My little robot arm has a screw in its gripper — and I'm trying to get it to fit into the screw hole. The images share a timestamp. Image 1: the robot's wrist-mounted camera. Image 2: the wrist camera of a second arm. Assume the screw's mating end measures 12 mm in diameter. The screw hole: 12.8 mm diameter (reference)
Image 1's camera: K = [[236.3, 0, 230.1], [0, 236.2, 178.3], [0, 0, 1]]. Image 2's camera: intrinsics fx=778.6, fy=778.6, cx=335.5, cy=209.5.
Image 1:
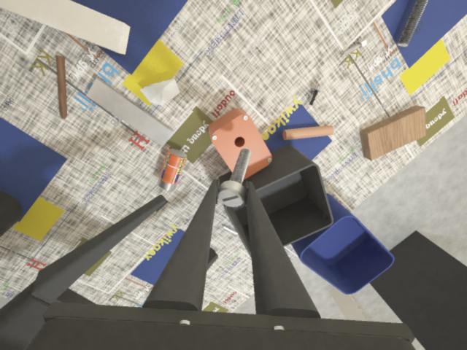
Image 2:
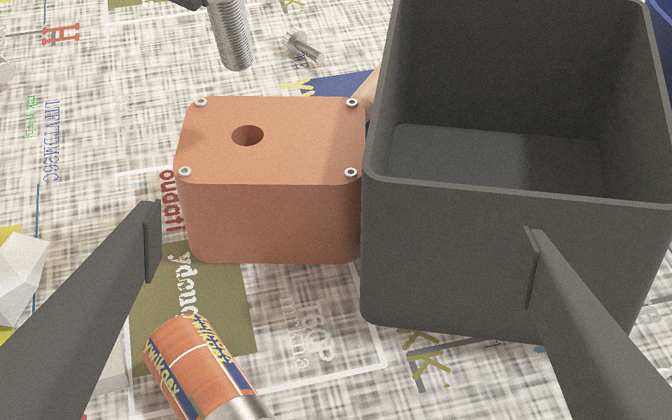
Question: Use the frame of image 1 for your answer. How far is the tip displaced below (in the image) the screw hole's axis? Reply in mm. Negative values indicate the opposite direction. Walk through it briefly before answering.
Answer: Tip at (245, 152), screw hole at (239, 141)
Gap along the axis ≈ 37.5 mm
Pushed straight in, it lands at (238, 142)
Its miss has a component of 0.5 px down in the image
Scale that way ≈ 0.82 px/mm
Offset = 0.5 / 0.82 = 0.6 mm
=> 0.6
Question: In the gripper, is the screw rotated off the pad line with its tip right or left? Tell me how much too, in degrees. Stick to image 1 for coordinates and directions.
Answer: right, 12 degrees
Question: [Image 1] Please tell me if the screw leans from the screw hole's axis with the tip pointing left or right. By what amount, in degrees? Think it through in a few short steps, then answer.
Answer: Tip at (245, 152)
50 mm back along its center line: (234, 184)
If it were straight, that would be at (258, 171)
The difference has a component of 21.9 px left
At about 1.13 px/mm, that's 21.9 / 1.13 = 19.4 mm
Its tail end leans asin(19.4 / 50) = 23° that way, so its tip points right
=> right, 23 degrees
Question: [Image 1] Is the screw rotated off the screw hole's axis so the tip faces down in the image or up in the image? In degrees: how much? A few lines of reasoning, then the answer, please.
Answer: Tip at (245, 152)
50 mm back along its center line: (234, 184)
If it were straight, that would be at (258, 171)
The difference has a component of 14.7 px down in the image
At about 1.04 px/mm, that's 14.7 / 1.04 = 14.1 mm
Its tail end leans asin(14.1 / 50) = 16° that way, so its tip points up in the image
=> up, 16 degrees
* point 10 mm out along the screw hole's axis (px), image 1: (241, 144)
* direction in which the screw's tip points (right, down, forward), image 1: [0.24, -0.65, 0.72]
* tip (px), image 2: (237, 57)
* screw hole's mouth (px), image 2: (247, 135)
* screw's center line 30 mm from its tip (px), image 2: (227, 15)
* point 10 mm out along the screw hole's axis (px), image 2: (245, 115)
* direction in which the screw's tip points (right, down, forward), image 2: [-0.02, 0.26, 0.96]
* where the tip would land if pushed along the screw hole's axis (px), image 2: (247, 137)
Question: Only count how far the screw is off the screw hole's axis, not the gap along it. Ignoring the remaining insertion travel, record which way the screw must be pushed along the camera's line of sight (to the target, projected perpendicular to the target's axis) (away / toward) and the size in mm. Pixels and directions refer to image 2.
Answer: Away, 1.1 mm
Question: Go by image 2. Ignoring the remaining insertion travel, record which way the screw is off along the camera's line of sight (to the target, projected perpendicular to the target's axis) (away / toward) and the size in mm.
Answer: Toward, 1.1 mm
